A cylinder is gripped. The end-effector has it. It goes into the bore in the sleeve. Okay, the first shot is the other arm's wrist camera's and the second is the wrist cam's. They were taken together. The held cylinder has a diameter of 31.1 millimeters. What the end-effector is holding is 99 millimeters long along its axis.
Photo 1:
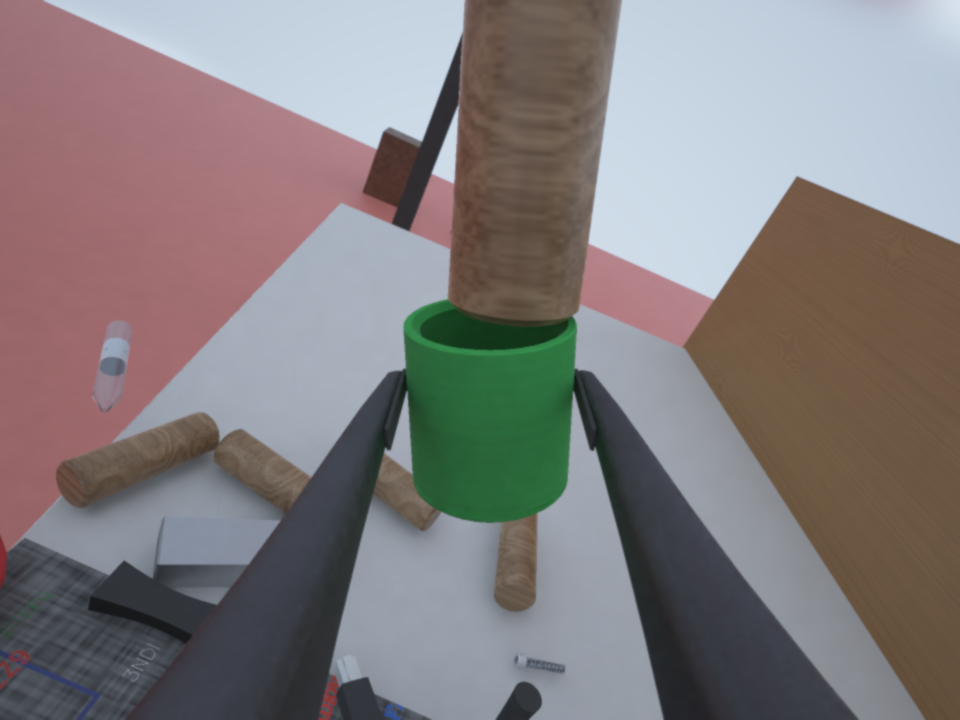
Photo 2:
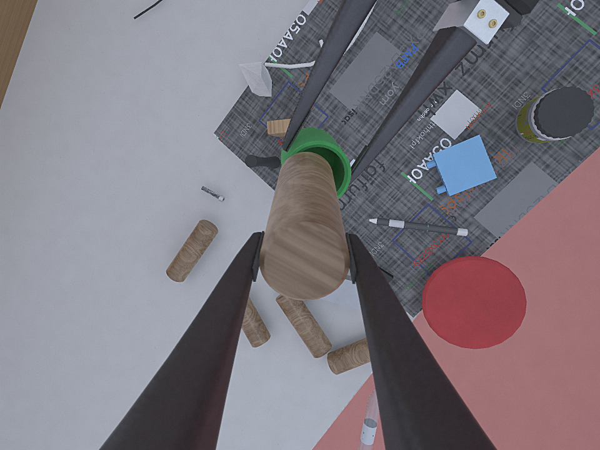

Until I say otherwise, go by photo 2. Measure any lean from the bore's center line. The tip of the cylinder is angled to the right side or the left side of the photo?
It is angled to the right side.
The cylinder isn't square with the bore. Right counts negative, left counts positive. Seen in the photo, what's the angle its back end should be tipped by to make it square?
-5°
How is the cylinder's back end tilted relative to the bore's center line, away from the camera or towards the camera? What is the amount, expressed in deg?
2° towards
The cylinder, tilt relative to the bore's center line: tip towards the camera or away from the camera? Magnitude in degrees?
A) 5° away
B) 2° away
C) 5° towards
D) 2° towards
B
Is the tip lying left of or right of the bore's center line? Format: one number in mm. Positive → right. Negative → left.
-6.5
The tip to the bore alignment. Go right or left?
right
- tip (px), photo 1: [512, 308]
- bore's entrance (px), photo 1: [489, 320]
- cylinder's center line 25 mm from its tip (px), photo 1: [523, 200]
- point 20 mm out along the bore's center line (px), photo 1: [489, 233]
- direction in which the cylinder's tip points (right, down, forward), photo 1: [-0.07, 0.93, 0.35]
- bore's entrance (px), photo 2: [317, 175]
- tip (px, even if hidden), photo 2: [306, 177]
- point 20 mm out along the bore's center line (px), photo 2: [321, 186]
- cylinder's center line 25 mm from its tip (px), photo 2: [305, 192]
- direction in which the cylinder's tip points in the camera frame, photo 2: [0.02, -0.42, 0.91]
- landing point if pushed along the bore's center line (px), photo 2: [305, 176]
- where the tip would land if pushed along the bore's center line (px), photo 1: [512, 314]
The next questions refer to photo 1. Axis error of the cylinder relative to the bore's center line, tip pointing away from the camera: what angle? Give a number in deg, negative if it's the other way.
-3
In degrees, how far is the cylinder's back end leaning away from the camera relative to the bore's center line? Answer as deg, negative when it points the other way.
3
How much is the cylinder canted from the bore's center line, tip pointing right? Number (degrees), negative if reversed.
-5
